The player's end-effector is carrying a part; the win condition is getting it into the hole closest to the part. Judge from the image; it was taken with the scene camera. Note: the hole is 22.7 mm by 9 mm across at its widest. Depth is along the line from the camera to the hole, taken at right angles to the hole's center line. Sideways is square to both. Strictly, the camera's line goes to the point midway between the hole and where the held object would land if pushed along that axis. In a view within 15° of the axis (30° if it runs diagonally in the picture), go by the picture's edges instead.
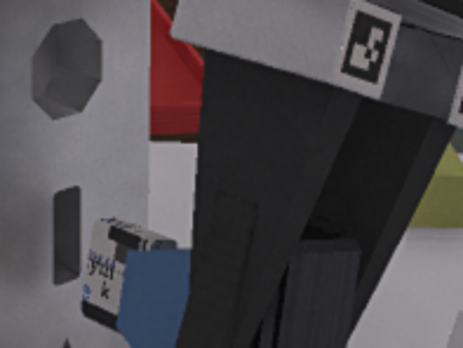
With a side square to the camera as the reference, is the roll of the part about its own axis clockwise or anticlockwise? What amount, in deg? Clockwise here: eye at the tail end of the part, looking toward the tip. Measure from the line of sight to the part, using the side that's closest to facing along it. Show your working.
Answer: Across its tip, its midline runs from [92, 312] to [106, 219]
Square to the camera, that would run from [82, 311] to [116, 221]
So it's rolled about 18° anticlockwise
Answer: Anticlockwise, 18 deg
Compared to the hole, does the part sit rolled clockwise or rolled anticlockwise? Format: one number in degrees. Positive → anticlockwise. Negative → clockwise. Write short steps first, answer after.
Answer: Across its tip, its midline runs from [92, 312] to [106, 219]
Matched to the hole, that would run from [100, 311] to [99, 220]
So it's rolled about 13° clockwise
Answer: -13
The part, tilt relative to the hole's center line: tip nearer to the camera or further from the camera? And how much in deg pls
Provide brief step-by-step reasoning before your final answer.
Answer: If it were straight, the part would be seen about 50° from end-on
It's seen about 49° from end-on
Its tail end leans 50 - 49 = 1° nearer to the camera, so its tip points further from the camera
Answer: Further, 1 deg
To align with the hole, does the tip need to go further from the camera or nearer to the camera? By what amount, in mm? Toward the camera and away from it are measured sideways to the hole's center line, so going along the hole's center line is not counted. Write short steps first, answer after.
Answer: Tip at [99, 265], hole at [66, 235]
Gap along the axis ≈ 10.8 mm
Pushed straight in, it lands at [66, 250]
Its miss has a component of 4.9 px further from the camera
Scale that way ≈ 2.95 px/mm
Offset = 4.9 / 2.95 = 1.7 mm
Answer: Nearer, 1.7 mm
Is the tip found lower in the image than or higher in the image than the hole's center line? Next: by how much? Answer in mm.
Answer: Lower, 3.0 mm
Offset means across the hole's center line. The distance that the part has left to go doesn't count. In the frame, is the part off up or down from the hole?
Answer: down
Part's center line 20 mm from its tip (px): [166, 295]
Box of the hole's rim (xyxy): [52, 183, 81, 287]
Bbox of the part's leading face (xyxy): [79, 218, 119, 313]
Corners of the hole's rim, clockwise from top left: [52, 192], [81, 183], [80, 277], [52, 287]
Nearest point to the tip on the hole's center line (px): [100, 251]
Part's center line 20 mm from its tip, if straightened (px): [166, 297]
